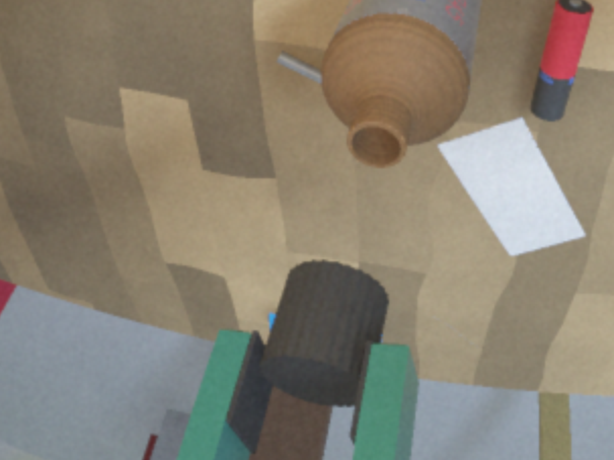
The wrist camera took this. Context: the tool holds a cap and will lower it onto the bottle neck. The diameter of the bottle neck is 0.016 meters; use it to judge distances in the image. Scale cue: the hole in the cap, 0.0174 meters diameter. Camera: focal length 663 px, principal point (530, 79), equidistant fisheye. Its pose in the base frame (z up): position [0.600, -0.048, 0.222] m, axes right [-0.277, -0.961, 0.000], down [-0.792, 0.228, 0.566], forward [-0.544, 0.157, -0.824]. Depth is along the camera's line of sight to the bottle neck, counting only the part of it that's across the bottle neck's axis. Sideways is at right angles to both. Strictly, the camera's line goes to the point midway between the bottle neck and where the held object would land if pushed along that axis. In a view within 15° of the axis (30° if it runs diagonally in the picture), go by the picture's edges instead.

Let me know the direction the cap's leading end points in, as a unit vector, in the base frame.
[0.05, -0.06, -1.00]
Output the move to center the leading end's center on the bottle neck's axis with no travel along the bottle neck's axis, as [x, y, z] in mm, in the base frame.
[0.0, 0.0, 0.0]
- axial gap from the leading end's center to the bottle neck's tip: 47.3 mm
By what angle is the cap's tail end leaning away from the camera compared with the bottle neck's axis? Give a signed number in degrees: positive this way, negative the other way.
4
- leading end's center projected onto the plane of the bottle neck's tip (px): (376, 146)
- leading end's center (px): (337, 290)
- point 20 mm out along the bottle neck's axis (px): (361, 200)
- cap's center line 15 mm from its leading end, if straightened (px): (323, 350)
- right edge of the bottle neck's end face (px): (405, 154)
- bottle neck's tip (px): (376, 146)
